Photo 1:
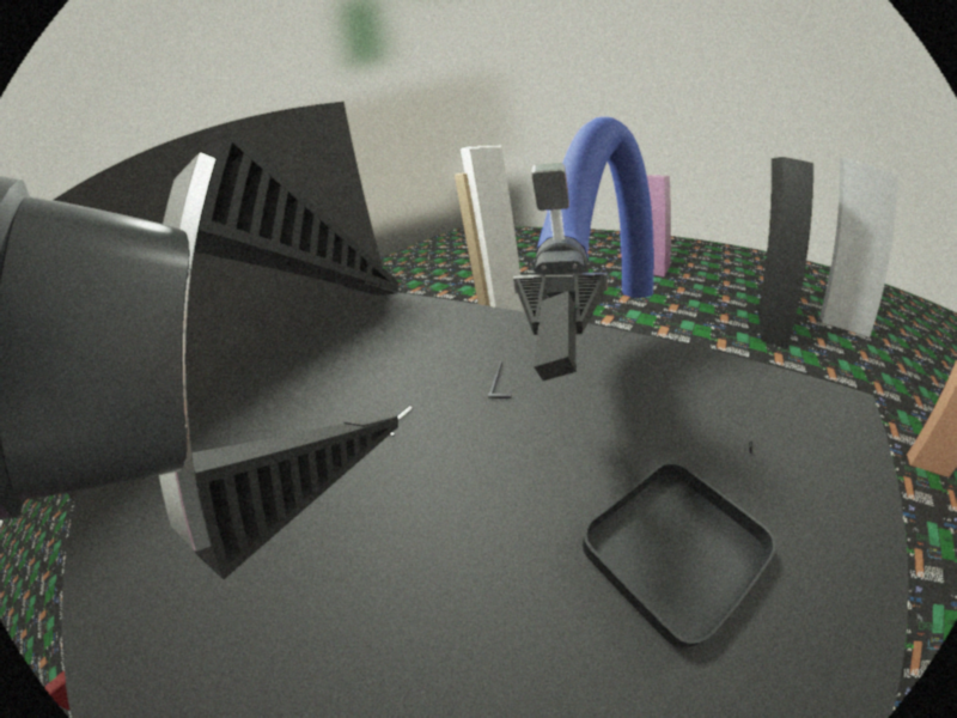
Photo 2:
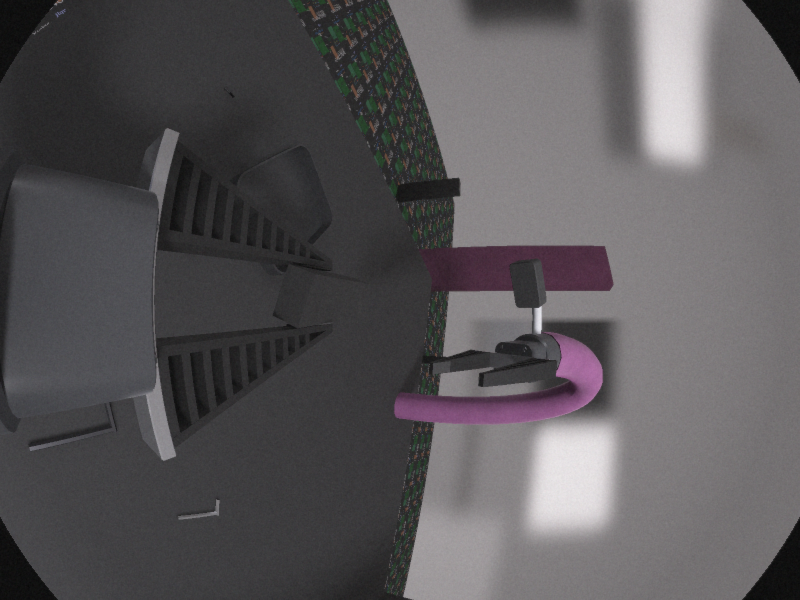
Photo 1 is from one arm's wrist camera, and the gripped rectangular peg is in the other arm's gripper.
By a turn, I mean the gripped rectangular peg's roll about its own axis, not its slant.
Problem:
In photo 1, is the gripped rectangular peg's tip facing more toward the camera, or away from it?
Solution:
toward
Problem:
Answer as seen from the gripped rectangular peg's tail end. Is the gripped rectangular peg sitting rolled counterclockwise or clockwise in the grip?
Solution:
clockwise
